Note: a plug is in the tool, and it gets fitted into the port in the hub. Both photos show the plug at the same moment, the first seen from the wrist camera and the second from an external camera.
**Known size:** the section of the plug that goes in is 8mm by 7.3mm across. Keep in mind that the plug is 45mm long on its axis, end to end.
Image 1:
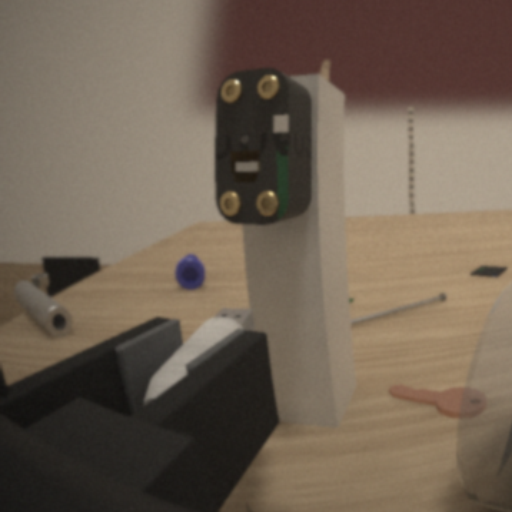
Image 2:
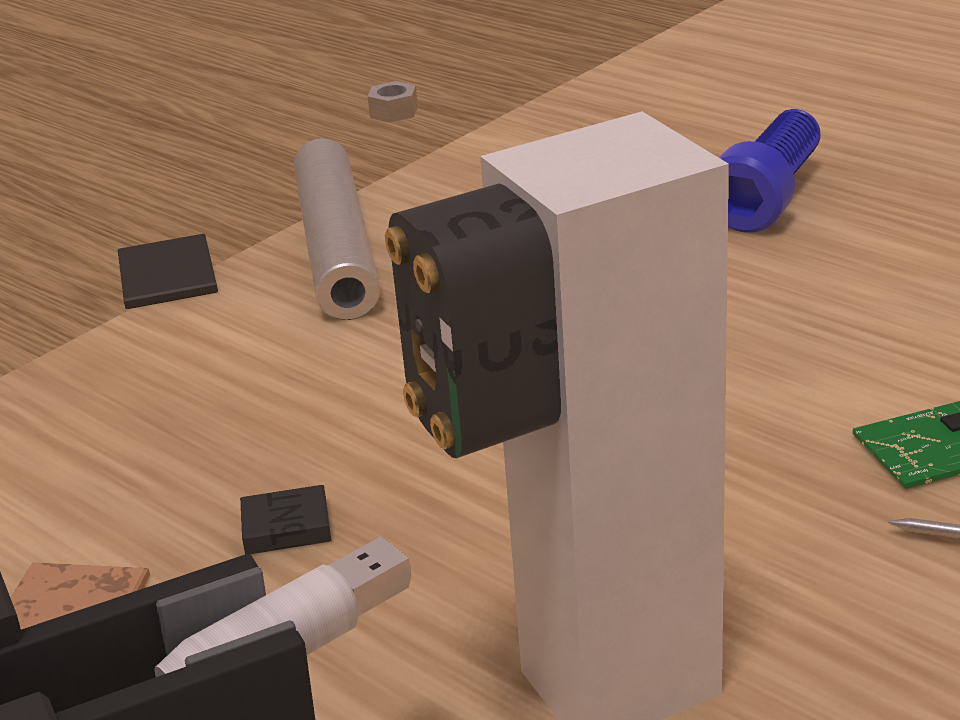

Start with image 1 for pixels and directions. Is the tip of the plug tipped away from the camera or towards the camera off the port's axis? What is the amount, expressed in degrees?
12 deg away
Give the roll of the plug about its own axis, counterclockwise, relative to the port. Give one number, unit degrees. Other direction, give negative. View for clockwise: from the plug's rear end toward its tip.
-1
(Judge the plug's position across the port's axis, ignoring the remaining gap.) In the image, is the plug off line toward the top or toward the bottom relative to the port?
Toward the bottom
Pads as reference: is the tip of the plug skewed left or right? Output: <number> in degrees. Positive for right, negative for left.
-12
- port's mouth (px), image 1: (244, 166)
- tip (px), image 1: (239, 322)
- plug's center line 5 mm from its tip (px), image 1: (233, 329)
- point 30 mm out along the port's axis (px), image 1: (173, 163)
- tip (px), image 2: (398, 562)
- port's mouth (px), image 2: (424, 361)
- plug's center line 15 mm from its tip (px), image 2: (326, 603)
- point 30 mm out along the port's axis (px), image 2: (248, 418)
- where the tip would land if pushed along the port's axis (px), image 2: (444, 545)
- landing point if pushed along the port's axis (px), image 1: (254, 311)
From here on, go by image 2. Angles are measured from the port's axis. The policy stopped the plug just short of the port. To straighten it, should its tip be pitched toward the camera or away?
Its tip should be pitched toward the camera.
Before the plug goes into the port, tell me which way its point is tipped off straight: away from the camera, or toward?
Away
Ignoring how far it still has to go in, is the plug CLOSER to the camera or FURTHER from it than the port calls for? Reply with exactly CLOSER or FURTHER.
FURTHER
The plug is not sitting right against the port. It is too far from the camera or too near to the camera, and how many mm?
Too far from the camera, by 23 mm.
